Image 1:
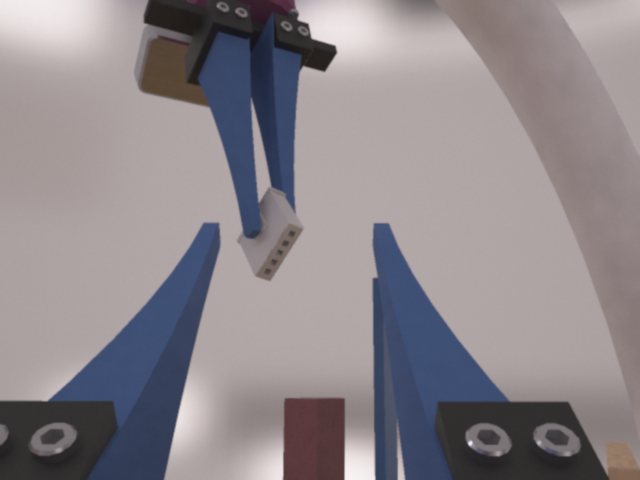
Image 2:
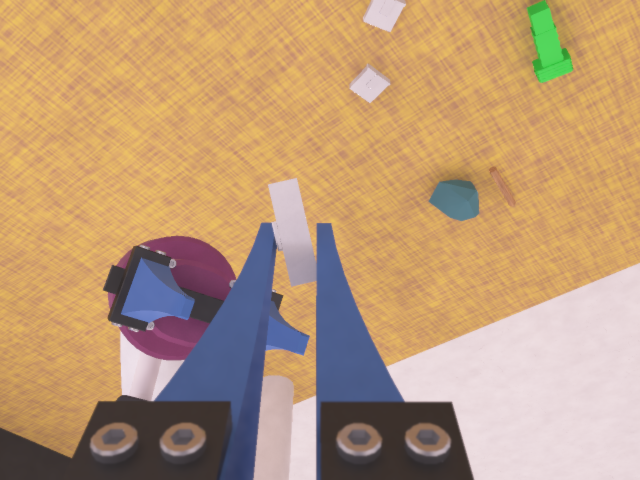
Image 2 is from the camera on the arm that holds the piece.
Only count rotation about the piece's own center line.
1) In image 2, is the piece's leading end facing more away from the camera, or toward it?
away
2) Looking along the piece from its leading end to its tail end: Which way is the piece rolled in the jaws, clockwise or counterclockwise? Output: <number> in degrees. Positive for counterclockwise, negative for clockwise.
-13
